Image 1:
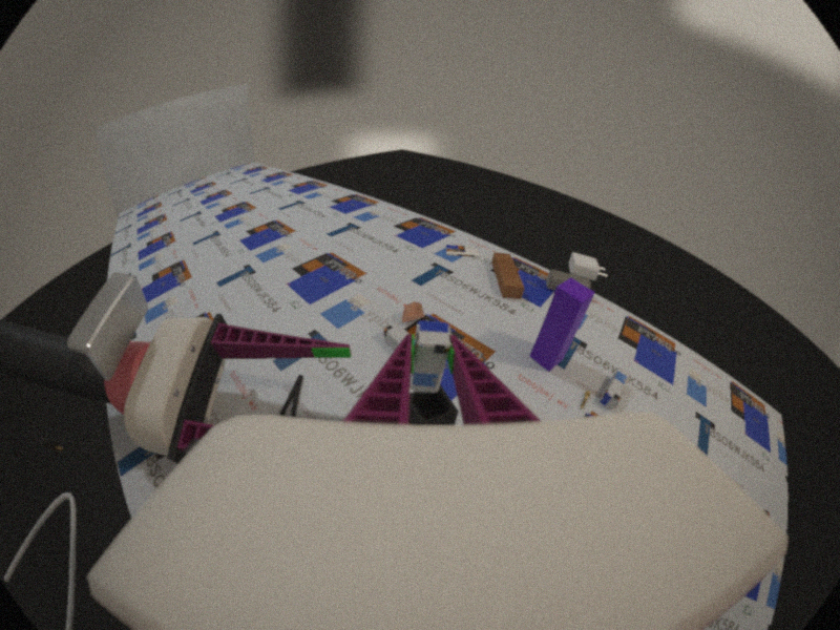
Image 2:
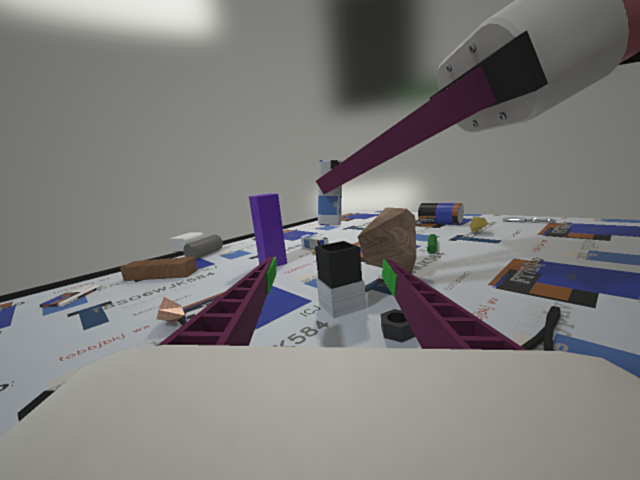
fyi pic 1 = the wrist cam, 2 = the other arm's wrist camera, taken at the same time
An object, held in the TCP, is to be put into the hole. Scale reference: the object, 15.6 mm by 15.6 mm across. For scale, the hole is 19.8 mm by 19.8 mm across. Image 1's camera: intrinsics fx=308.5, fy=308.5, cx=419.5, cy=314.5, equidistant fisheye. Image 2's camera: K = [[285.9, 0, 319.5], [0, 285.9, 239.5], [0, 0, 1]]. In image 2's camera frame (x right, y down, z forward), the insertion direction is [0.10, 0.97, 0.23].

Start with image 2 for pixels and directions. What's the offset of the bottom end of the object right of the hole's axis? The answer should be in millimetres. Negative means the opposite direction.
-3
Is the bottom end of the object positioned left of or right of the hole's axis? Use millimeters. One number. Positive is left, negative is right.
3
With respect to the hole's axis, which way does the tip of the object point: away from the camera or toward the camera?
Toward
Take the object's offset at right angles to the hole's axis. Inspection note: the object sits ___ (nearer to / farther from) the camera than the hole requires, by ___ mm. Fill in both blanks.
Nearer to, 5 mm
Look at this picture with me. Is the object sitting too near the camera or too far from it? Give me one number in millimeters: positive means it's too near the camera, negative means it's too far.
+5 mm
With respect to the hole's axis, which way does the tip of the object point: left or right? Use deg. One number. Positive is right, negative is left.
-6
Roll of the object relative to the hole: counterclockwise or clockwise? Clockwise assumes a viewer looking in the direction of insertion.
Clockwise
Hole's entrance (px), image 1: [431, 403]
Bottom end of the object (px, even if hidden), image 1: [424, 380]
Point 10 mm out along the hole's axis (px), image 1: [432, 393]
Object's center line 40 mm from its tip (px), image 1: [433, 335]
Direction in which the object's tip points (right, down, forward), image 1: [-0.09, 0.69, 0.72]
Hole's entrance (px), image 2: [336, 246]
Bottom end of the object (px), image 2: [329, 224]
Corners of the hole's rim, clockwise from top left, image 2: [318, 246], [342, 241], [355, 246], [329, 252]
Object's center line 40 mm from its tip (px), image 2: [330, 164]
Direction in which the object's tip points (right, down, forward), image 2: [-0.01, 0.98, 0.20]
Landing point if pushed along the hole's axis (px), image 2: [332, 248]
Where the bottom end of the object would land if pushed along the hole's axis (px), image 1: [422, 398]
